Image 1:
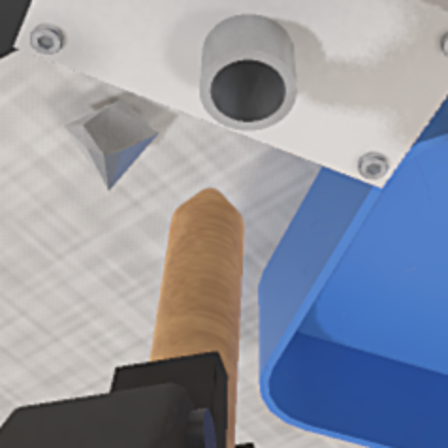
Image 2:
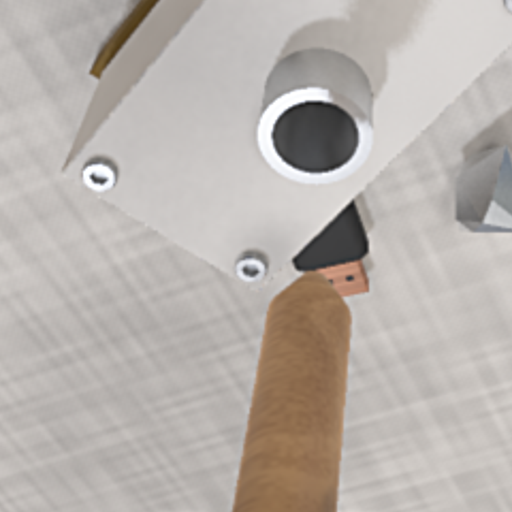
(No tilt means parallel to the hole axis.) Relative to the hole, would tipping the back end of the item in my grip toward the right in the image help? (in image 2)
Yes
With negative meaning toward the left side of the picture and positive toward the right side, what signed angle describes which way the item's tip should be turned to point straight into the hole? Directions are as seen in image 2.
-3°
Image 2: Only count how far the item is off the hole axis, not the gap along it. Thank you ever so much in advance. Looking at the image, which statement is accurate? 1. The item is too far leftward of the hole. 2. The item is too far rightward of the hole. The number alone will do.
2
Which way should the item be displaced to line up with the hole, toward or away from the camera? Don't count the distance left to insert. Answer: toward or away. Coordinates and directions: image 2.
toward
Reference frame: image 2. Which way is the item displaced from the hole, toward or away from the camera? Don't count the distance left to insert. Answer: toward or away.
away
